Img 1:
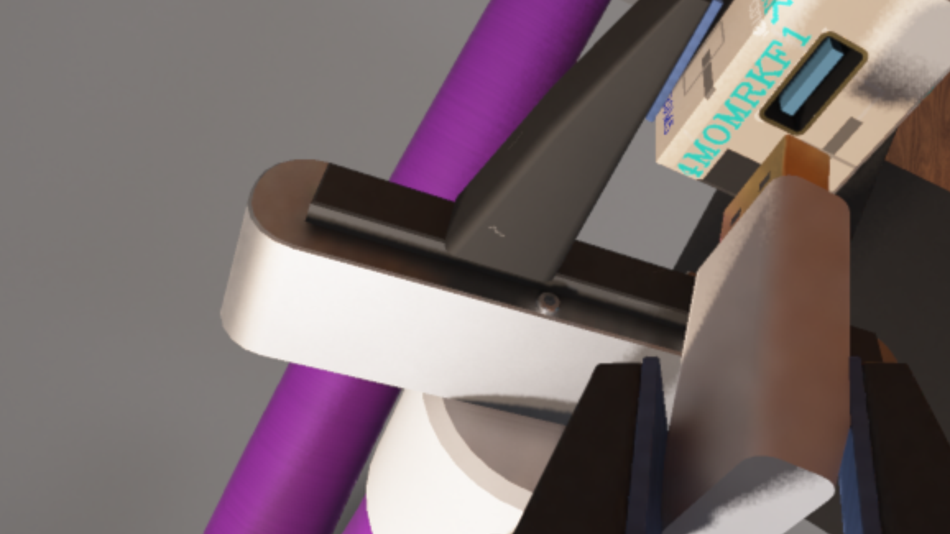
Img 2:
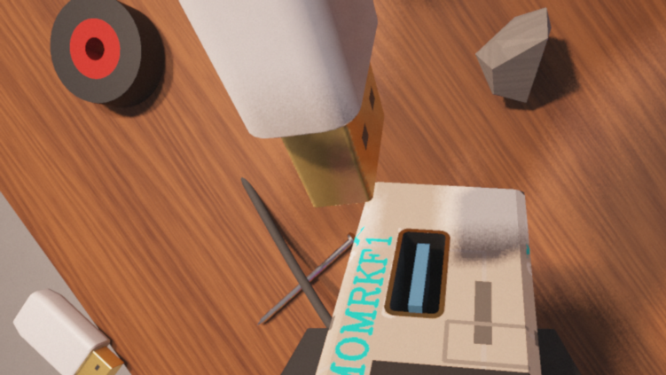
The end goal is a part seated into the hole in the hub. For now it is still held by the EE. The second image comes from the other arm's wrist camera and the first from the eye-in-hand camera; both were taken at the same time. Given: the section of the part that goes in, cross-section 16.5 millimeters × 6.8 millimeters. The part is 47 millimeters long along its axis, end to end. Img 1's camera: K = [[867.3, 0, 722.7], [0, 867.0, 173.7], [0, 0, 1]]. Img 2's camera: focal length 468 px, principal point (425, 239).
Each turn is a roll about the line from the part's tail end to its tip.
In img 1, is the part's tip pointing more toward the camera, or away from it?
Away
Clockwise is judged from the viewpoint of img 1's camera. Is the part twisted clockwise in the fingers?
Yes
